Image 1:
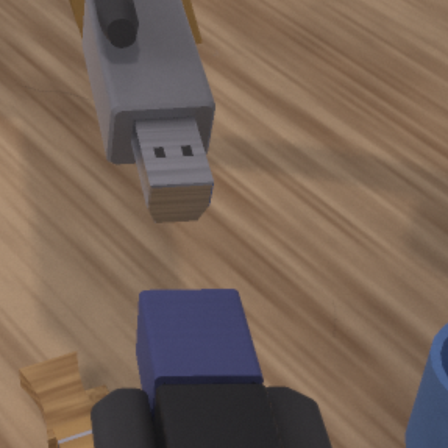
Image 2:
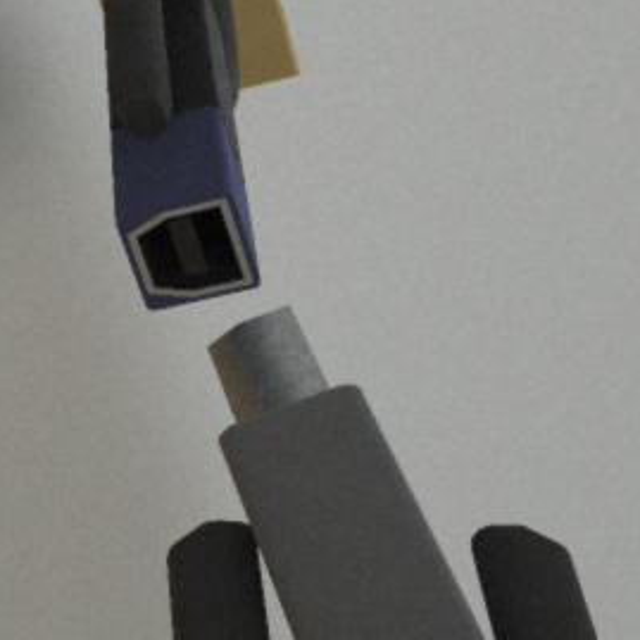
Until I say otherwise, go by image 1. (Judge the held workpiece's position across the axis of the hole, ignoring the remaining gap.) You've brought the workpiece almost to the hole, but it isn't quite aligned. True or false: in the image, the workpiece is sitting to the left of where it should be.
False

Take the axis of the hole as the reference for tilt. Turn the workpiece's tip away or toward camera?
toward

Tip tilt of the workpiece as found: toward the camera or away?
As found, the tip is tilted 11° away from the camera.

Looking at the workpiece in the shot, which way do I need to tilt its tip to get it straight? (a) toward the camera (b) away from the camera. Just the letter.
a

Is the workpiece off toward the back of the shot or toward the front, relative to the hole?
Toward the front

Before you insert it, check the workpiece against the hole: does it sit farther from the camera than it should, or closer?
Closer

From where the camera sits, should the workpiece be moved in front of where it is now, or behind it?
behind
